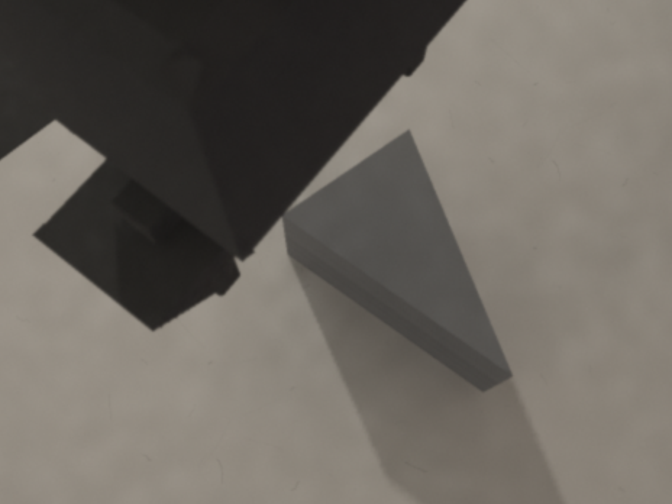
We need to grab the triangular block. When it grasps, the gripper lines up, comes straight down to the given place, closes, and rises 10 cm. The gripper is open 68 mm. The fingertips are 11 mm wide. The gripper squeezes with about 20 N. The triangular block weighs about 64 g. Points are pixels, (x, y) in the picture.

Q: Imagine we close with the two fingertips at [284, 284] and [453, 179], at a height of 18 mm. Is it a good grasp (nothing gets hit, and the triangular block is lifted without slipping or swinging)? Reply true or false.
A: true
